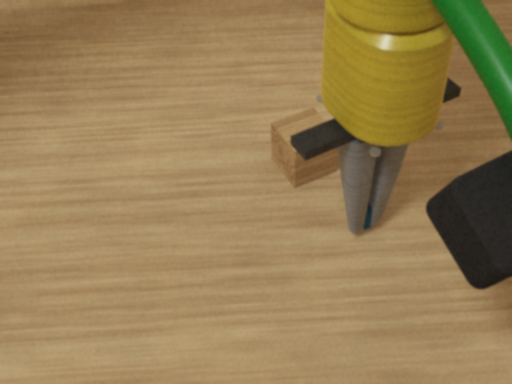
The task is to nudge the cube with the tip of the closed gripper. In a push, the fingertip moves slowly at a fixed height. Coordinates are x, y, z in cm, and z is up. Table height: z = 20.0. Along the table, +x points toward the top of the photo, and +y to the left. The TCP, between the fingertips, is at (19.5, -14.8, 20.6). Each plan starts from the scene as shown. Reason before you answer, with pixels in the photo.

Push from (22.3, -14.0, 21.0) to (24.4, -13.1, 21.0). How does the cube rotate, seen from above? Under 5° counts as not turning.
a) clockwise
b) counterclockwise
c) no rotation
Center of mass: (304, 147)
Path: (346, 183) to (328, 157)
Looking along the push, its line passes 1.1 cm right of the center of mass.
Pushing on the right turns it counterclockwise.
Answer: b

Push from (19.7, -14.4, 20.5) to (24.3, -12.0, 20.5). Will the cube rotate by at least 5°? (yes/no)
Center of mass: (304, 147)
Path: (357, 224) to (308, 165)
The line of the push goes through the center of mass.
That leaves almost no lever to turn it.
Answer: no

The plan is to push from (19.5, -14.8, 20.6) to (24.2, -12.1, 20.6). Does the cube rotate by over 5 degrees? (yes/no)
Center of mass: (304, 147)
Path: (364, 226) to (310, 165)
The line of the push goes through the center of mass.
That leaves almost no lever to turn it.
Answer: no

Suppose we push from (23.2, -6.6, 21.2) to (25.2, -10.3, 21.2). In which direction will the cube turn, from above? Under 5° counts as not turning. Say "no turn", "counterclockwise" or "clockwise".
Center of mass: (304, 147)
Path: (213, 171) to (279, 146)
Looking along the push, its line passes 1.0 cm left of the center of mass.
Pushing on the left turns it clockwise.
Answer: clockwise
